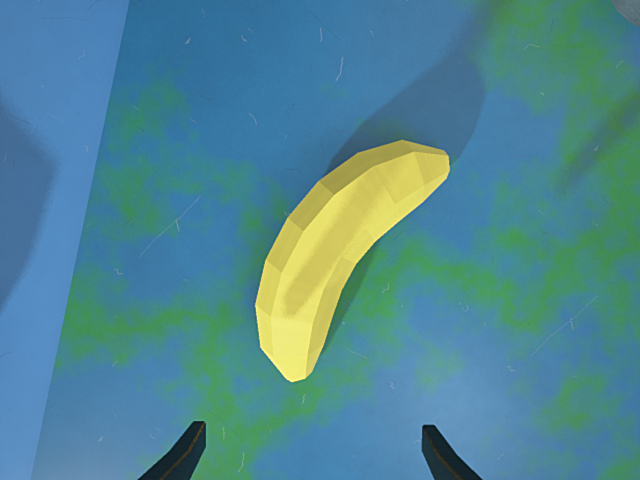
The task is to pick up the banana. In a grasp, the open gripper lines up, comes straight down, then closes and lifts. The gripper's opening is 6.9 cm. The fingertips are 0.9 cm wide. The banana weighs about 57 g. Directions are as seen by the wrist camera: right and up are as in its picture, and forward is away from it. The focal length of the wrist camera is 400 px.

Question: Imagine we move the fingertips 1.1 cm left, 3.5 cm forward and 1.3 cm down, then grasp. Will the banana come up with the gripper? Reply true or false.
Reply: false

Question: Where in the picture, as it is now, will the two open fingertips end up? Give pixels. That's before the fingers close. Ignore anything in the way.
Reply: [203, 424] and [373, 426]

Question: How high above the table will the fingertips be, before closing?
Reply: 1.5 cm

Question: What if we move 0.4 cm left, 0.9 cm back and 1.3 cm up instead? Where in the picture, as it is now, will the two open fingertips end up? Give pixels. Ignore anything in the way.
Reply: [183, 406] and [414, 409]

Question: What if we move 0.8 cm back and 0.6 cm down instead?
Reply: [198, 467] and [428, 470]

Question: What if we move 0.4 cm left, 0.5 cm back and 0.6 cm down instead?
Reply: [189, 461] and [414, 465]

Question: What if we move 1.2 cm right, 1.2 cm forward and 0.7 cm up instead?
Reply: [249, 398] and [446, 401]

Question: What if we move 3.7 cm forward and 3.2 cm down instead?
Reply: [231, 468] and [398, 470]
